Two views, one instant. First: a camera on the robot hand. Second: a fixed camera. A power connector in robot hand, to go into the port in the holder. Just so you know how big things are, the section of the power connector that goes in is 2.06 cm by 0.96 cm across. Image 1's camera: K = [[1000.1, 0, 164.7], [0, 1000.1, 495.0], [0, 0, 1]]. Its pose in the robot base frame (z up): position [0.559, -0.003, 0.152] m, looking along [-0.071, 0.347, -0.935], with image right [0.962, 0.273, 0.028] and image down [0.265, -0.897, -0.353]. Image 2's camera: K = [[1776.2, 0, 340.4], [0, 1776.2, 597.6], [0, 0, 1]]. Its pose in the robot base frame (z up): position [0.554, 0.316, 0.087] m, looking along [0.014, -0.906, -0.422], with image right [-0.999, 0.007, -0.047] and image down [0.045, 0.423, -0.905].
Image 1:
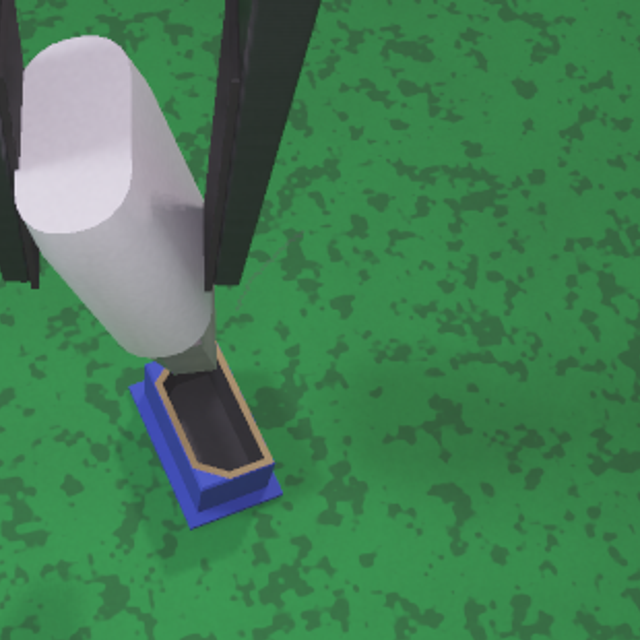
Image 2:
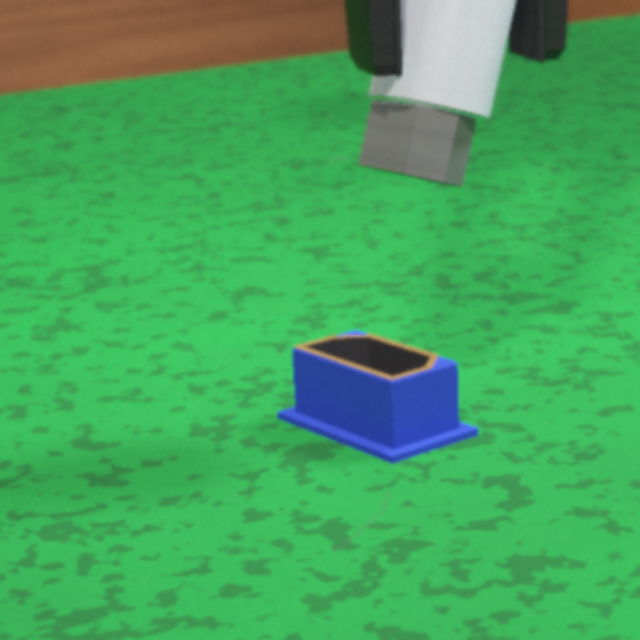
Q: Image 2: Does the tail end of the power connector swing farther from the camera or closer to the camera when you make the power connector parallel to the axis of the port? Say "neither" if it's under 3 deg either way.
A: closer
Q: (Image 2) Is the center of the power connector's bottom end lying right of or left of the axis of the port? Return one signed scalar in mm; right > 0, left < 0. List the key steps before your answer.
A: Tip at [412, 177], port at [373, 353]
Gap along the axis ≈ 25.9 mm
Pushed straight in, it lands at [417, 356]
Its miss has a component of 44.4 px right
Scale that way ≈ 6.84 px/mm
Offset = 44.4 / 6.84 = 6.5 mm
Answer: 6.5
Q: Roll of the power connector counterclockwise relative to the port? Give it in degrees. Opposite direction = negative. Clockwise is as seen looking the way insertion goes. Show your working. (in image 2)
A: Across its tip, its midline runs from [380, 170] to [443, 184]
Matched to the port, that would run from [386, 171] to [437, 183]
So it's rolled about 22° clockwise
Answer: -22
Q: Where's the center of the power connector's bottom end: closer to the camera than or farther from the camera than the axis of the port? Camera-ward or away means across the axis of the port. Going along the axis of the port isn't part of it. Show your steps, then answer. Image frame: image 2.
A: Image 2: tip at [412, 177], port at [373, 353]
Image 1: tip at [180, 302], port at [208, 412]
Let g be the gap along the axis, d the offset away from image 2's camera, and s the offset to the right in image 2
s ≈ 6.5 mm
In image 2 it looks 24.1 mm out along the axis: 0.96 g + 0.3 d = 24.1
In image 1 it looks 13.9 mm out along the axis: 0.43 g - 0.89 d + 0.13 s = 13.9
Solving: g = 25.8 mm, d = -2.2 mm
Answer: closer
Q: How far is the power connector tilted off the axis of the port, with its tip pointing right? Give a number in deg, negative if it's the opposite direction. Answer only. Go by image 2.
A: -15
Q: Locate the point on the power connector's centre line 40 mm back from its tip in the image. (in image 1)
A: [73, 134]
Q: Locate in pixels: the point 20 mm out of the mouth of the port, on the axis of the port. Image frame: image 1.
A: [218, 350]
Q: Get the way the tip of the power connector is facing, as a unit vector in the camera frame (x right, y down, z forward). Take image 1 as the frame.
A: [0.27, 0.23, 0.93]
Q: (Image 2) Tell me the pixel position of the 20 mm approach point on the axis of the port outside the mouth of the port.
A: [367, 218]
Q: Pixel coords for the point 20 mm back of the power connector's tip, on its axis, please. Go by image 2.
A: [444, 30]
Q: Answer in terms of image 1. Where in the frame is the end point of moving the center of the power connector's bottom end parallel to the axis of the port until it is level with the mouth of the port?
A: [173, 389]
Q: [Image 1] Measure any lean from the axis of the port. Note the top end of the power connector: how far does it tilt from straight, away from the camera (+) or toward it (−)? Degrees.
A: -9°
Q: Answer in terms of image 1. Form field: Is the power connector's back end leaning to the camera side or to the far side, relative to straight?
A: The back end leans 9° to the camera side.
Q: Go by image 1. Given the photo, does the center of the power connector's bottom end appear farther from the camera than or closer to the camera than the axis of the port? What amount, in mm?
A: farther, 3.2 mm
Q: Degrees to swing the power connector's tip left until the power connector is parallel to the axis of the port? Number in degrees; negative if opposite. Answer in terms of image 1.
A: 17
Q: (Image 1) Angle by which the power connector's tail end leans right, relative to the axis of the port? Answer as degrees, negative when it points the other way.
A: -17
